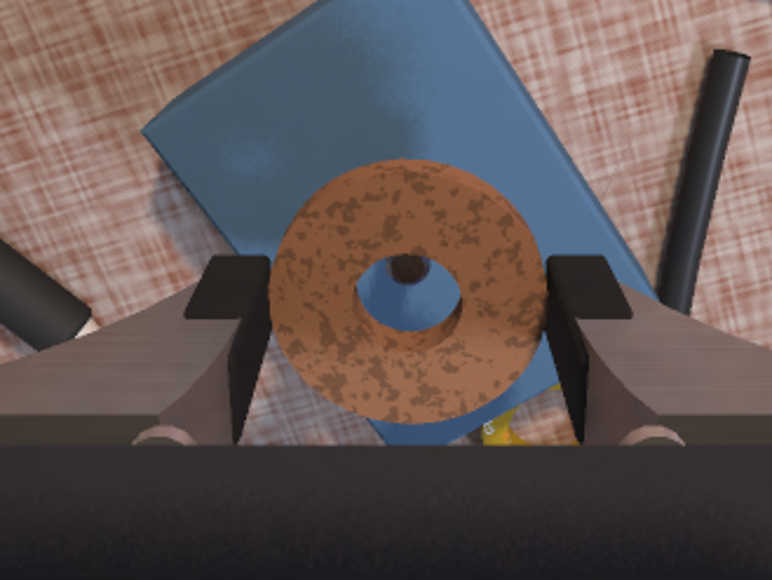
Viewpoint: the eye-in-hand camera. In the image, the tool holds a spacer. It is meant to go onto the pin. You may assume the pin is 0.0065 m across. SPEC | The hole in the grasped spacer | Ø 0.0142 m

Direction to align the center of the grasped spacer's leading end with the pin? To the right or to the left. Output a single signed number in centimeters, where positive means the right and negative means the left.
-0.03

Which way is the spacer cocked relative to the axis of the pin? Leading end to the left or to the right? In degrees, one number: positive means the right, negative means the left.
1

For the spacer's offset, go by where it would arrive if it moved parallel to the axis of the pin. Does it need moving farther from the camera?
Yes.
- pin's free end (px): (407, 267)
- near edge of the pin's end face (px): (408, 252)
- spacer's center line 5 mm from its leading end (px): (407, 302)
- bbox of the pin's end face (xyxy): [390, 252, 424, 283]
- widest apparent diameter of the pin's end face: 34 px
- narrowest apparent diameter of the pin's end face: 31 px
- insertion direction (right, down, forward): [0.02, -0.30, 0.96]
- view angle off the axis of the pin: 26°
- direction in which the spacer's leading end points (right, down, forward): [0.04, -0.30, 0.95]
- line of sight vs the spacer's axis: 27°

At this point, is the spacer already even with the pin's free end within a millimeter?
no
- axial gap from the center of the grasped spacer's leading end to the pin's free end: 0.82 cm
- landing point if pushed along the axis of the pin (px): (410, 258)
